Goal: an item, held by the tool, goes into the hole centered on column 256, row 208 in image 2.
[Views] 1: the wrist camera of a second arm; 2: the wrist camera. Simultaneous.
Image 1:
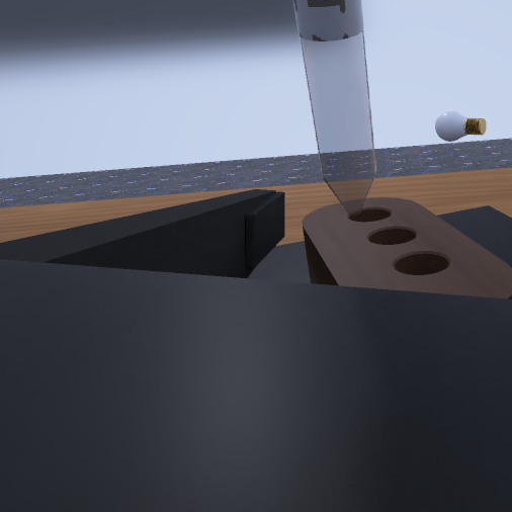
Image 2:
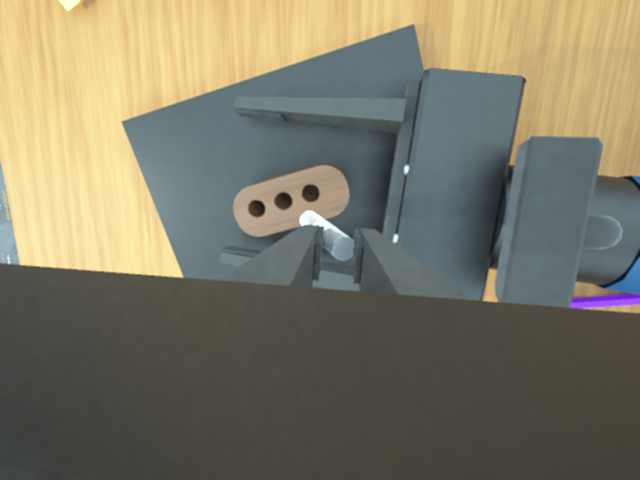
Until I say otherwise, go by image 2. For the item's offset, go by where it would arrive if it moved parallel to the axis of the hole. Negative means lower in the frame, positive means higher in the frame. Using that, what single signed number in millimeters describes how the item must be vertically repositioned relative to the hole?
+2 mm
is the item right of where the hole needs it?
yes
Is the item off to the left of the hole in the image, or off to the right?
It's off to the right.
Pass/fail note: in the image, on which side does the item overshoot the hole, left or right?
Right
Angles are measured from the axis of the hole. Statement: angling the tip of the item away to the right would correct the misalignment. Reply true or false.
true
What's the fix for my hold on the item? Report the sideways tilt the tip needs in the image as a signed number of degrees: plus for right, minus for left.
18°
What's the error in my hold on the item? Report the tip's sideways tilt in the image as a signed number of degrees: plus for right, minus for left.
-18°
